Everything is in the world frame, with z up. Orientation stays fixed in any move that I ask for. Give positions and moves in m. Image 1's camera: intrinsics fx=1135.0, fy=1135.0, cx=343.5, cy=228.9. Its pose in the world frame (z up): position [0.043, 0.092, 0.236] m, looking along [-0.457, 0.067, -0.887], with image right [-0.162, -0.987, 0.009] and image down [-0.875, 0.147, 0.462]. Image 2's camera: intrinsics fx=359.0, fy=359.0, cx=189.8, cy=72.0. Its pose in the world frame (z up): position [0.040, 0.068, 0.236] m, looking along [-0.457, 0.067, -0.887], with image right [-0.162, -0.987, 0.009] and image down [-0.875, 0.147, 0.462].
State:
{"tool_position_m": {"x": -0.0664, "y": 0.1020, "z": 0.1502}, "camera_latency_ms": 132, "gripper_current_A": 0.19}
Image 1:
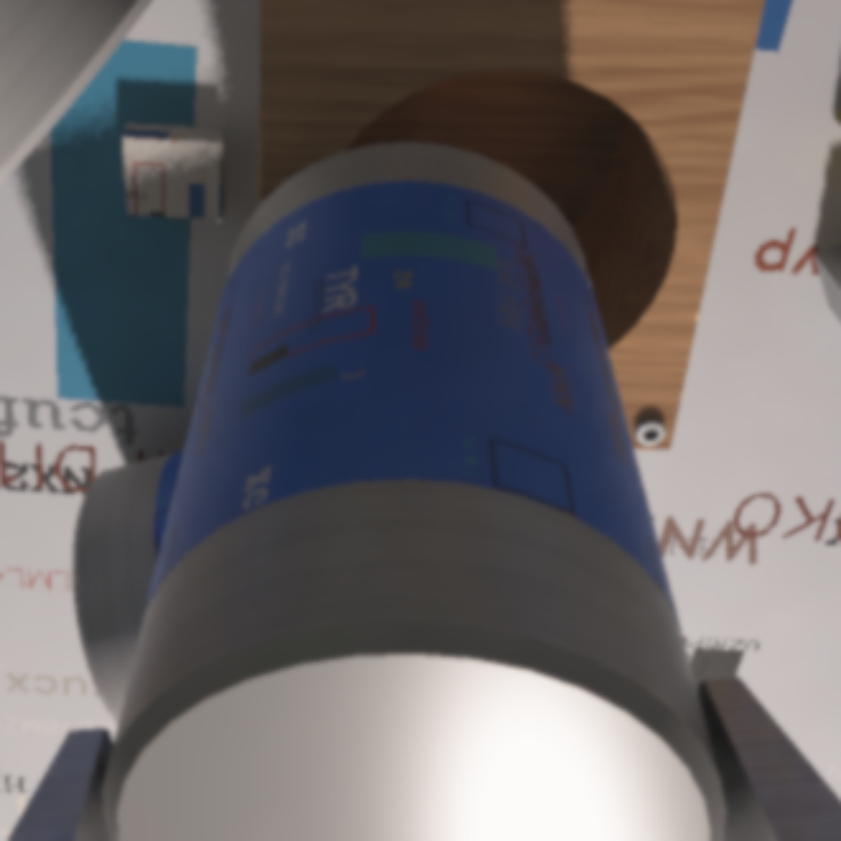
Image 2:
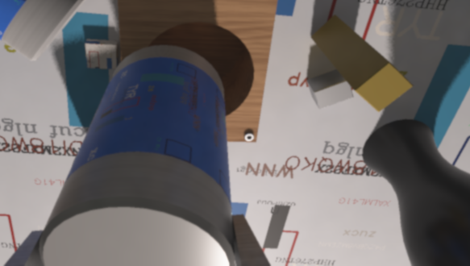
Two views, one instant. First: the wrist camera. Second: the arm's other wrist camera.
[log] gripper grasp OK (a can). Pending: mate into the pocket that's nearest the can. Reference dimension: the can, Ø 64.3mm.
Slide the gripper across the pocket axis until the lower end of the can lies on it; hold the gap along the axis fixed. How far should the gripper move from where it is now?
{"x": 0.0029, "y": -0.0177, "z": 0.0000}
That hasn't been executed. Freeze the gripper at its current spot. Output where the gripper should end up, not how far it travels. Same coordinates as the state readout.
{"x": -0.0664, "y": 0.1020, "z": 0.1502}
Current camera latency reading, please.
132 ms
